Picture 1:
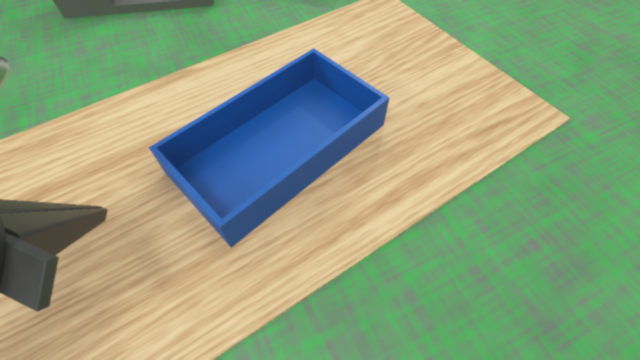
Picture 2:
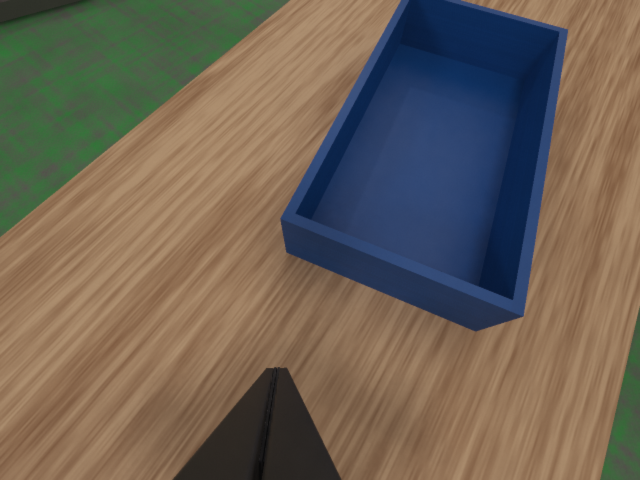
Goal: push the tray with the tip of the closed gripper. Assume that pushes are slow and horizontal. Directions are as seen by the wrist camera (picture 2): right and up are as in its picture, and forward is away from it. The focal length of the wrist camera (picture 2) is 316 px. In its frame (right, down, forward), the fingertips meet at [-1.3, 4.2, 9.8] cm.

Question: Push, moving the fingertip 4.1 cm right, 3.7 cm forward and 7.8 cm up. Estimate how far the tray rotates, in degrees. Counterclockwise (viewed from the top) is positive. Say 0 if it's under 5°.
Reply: -7
